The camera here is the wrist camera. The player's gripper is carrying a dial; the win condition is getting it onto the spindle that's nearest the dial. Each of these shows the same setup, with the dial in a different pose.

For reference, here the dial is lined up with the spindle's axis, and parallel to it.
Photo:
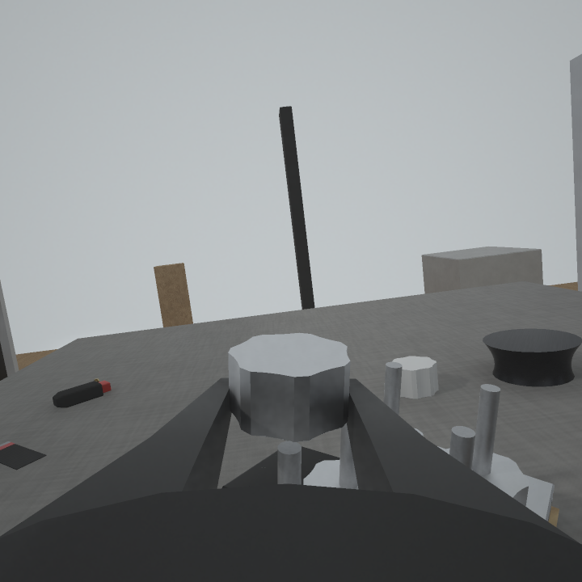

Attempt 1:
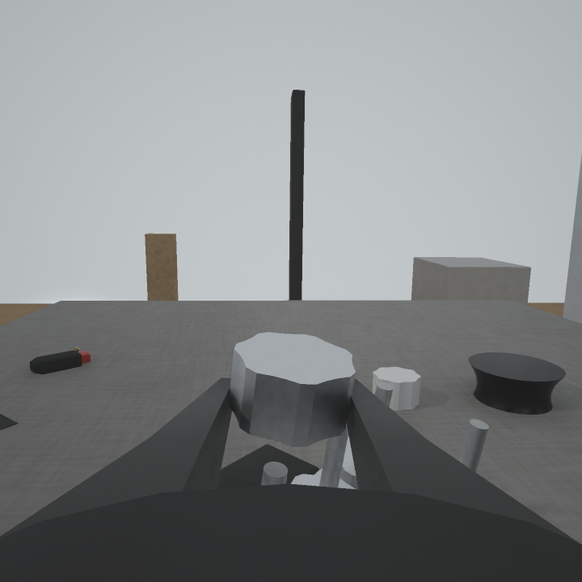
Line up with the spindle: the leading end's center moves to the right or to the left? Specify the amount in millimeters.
left, 0.9 mm
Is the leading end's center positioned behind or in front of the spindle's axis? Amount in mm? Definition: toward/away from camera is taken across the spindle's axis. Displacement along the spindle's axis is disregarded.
behind, 4.1 mm
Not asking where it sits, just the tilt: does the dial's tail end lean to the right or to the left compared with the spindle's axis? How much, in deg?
left, 1°
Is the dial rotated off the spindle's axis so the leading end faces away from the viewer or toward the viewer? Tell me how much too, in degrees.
away, 1°
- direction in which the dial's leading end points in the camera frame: [-0.13, 0.96, 0.26]

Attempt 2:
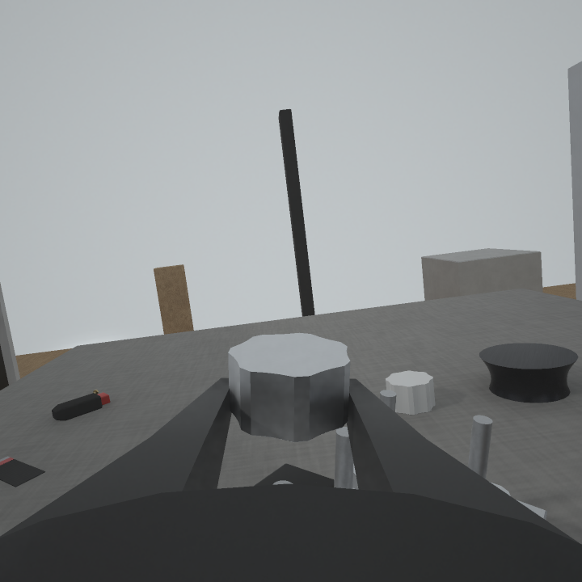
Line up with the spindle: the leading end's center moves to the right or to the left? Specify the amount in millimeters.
left, 1.7 mm
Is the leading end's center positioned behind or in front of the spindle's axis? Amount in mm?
behind, 0.5 mm
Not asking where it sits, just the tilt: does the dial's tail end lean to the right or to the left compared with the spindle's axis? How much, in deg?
0°
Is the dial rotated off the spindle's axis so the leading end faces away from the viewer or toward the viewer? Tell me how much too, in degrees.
0°
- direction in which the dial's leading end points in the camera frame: [-0.01, 0.98, 0.22]

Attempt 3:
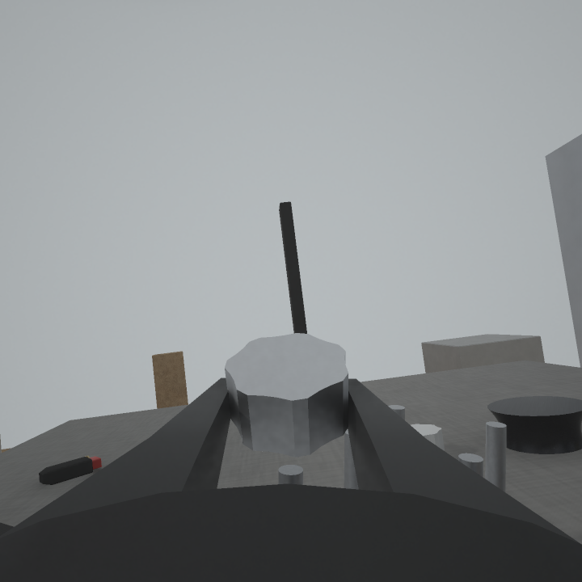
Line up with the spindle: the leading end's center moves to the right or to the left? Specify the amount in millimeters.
right, 0.1 mm
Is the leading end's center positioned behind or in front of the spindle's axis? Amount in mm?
behind, 3.2 mm
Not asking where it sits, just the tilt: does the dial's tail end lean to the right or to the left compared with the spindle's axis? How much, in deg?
left, 3°
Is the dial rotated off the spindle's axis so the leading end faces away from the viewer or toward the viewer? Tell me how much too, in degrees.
away, 22°
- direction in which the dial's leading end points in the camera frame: [0.05, 0.92, 0.38]

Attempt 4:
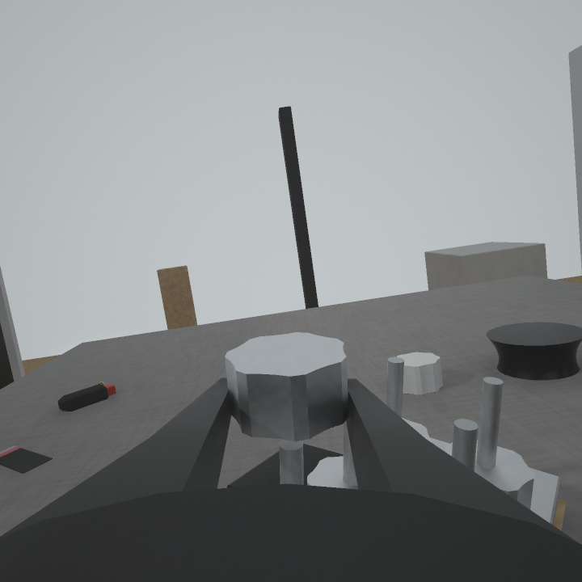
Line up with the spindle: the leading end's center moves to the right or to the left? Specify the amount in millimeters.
0.0 mm
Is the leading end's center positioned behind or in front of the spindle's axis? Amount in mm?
0.0 mm
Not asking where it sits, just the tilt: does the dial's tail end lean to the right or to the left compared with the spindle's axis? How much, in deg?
left, 3°
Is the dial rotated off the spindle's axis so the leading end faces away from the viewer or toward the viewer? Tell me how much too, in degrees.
0°
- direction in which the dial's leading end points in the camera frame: [0.06, 0.97, 0.22]

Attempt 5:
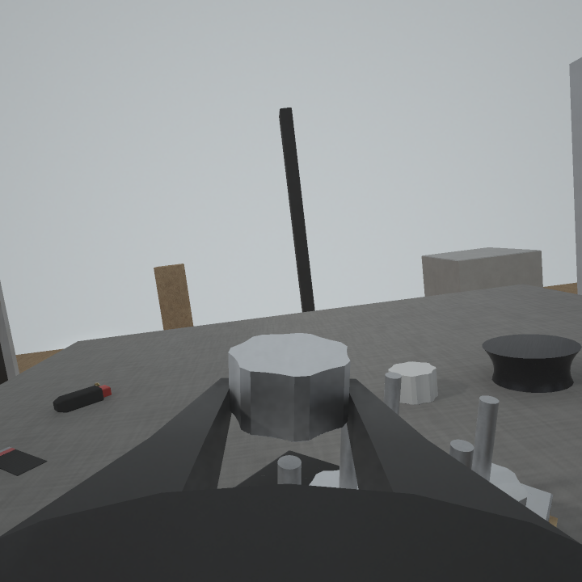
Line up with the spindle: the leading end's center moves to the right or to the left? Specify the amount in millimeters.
0.0 mm
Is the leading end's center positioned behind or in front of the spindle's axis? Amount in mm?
in front, 0.1 mm
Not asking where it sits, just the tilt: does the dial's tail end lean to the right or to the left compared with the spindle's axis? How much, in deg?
0°
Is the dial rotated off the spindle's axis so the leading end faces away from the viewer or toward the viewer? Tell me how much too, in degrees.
0°
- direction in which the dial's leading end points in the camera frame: [-0.01, 0.98, 0.22]

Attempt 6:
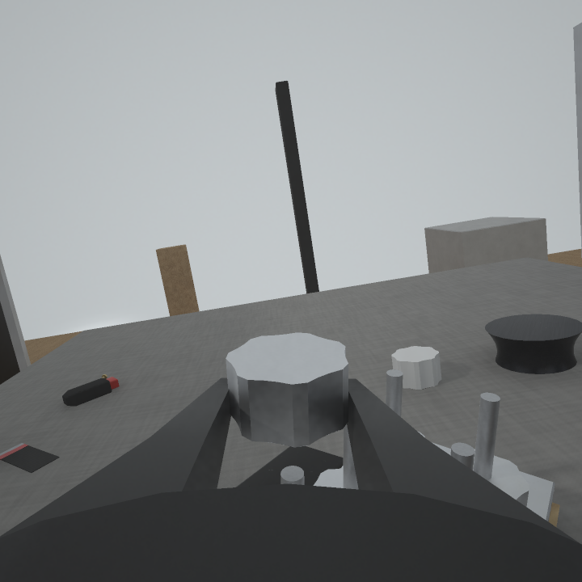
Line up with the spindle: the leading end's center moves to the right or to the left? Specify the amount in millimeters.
0.0 mm
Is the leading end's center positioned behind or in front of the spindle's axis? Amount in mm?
behind, 0.1 mm
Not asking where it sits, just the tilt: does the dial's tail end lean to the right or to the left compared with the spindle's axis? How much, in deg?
0°
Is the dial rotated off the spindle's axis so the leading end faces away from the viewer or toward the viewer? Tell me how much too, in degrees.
0°
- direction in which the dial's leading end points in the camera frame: [0.03, 0.96, 0.27]

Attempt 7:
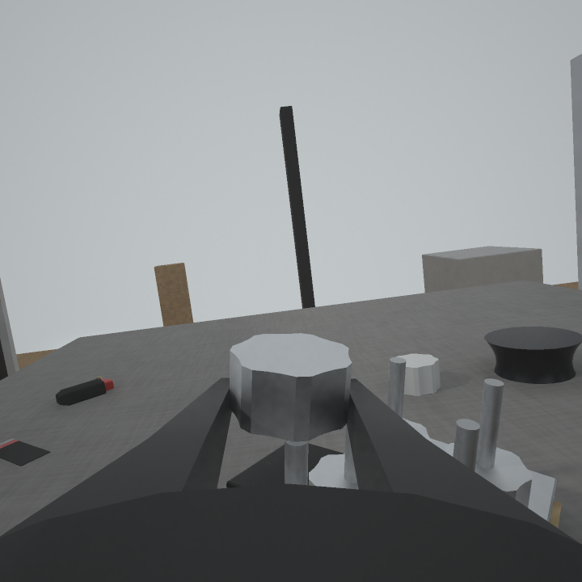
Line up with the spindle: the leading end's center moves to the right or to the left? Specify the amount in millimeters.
right, 2.0 mm
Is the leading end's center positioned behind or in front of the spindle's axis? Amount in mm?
in front, 1.8 mm
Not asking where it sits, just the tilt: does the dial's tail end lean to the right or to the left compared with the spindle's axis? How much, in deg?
right, 2°
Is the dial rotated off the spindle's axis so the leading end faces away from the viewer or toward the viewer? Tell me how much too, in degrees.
0°
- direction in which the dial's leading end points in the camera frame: [-0.04, 0.97, 0.22]
